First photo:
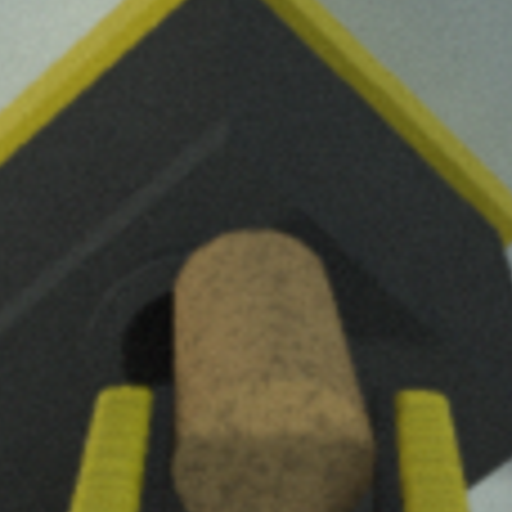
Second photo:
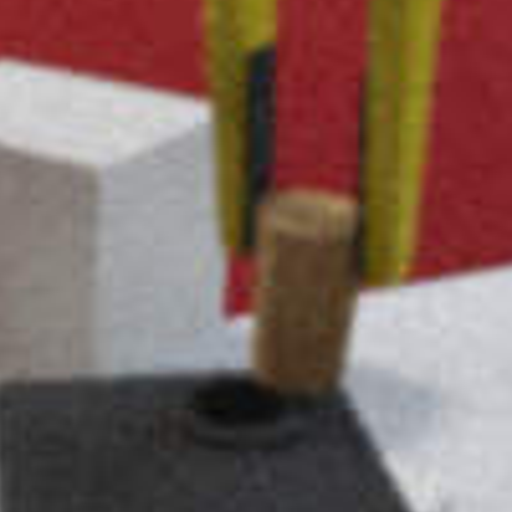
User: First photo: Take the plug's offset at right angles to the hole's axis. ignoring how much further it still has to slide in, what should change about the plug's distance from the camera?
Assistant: make it farther
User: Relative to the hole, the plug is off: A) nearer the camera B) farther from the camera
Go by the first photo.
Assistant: A
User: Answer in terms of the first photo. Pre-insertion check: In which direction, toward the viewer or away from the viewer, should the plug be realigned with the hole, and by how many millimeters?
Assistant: Away from the viewer, 10.9 mm
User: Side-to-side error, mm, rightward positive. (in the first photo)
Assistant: 6.1 mm
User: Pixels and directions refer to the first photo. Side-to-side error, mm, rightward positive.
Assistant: 6.1 mm
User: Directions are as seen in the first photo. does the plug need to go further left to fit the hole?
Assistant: yes
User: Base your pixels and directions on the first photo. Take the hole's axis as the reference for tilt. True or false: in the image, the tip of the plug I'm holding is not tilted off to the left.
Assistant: False
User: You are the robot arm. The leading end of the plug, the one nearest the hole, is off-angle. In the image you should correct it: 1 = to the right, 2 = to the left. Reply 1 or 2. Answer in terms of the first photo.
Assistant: 1
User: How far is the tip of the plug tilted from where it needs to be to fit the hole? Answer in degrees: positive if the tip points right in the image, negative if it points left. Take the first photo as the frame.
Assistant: -3°
